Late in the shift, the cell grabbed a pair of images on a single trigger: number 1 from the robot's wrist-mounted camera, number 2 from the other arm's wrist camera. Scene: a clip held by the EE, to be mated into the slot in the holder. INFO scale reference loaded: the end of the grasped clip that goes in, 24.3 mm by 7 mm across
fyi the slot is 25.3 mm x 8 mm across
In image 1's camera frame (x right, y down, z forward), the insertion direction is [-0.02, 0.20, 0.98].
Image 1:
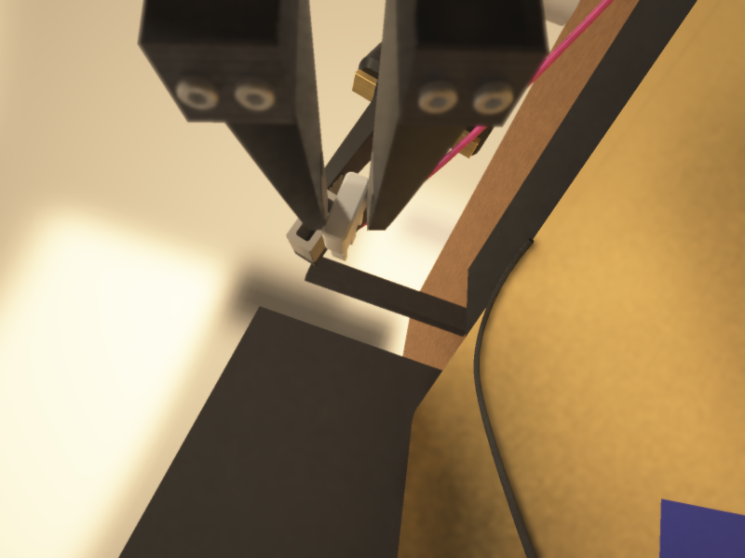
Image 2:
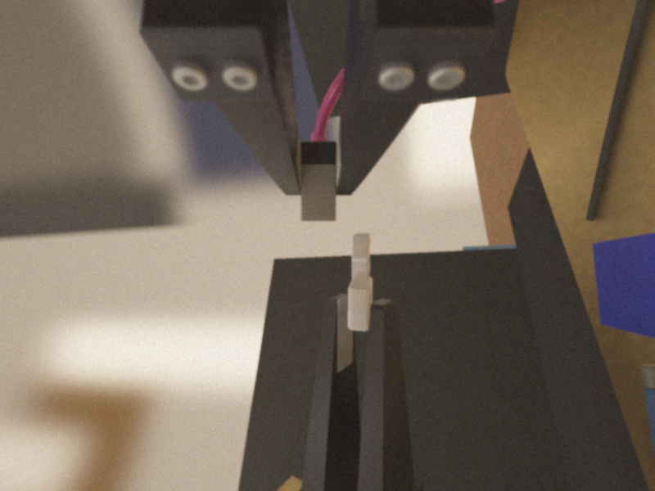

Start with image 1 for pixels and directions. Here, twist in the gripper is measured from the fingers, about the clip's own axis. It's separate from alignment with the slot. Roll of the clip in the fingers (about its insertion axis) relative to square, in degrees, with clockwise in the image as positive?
22.1°
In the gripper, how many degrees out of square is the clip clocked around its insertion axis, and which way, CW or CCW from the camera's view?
22.1° CW
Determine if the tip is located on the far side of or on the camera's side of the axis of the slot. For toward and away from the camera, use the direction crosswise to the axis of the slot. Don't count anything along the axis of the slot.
camera's side
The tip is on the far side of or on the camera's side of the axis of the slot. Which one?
camera's side
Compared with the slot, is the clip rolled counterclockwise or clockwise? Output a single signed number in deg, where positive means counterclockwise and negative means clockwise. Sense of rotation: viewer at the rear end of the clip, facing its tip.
10.7
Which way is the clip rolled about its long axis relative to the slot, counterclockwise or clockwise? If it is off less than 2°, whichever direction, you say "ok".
counterclockwise
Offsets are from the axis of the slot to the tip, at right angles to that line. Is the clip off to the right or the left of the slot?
It's off to the right.
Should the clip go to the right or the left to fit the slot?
It should go to the left.
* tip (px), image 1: (347, 238)
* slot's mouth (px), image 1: (315, 218)
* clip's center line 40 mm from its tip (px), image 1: (346, 208)
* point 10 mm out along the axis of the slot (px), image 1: (313, 210)
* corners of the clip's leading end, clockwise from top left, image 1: (349, 216), (362, 221), (345, 261), (332, 256)
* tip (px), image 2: (361, 234)
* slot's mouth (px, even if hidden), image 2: (318, 220)
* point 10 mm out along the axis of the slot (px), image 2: (318, 241)
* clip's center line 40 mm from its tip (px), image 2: (360, 315)
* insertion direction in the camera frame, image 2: [0.00, -1.00, -0.10]
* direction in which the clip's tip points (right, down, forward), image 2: [0.00, -1.00, -0.10]
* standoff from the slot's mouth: 7 mm
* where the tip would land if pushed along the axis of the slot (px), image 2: (361, 219)
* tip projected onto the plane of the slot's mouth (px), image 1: (347, 242)
